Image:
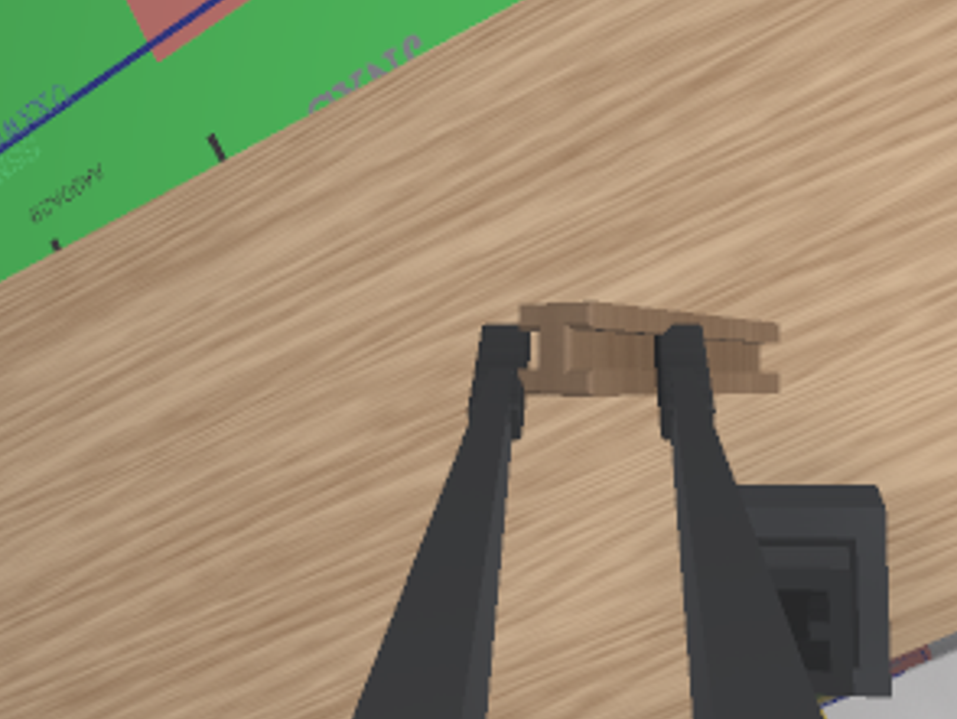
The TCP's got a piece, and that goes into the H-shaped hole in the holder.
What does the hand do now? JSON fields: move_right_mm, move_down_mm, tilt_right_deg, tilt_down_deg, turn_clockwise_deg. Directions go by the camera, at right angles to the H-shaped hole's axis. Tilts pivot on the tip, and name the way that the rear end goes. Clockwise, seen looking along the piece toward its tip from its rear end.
{"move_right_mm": 8.2, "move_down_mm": 60.8, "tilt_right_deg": 21, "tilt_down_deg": 1, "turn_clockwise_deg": -1}

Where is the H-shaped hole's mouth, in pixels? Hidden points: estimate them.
[787, 630]

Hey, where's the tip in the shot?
[748, 358]

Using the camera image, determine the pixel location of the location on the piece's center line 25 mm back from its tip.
[696, 356]

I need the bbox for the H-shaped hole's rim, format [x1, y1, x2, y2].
[747, 590, 828, 671]

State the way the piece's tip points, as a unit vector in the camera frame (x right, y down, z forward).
[0.55, 0.03, 0.84]

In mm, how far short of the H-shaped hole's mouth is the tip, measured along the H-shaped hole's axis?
Can't tell exactly when looking along the axis: about 0 to 13 mm. A side view would help.

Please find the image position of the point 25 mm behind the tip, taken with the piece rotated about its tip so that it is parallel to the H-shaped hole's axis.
[739, 357]

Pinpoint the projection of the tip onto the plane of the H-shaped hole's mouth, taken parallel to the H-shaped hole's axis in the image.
[749, 358]
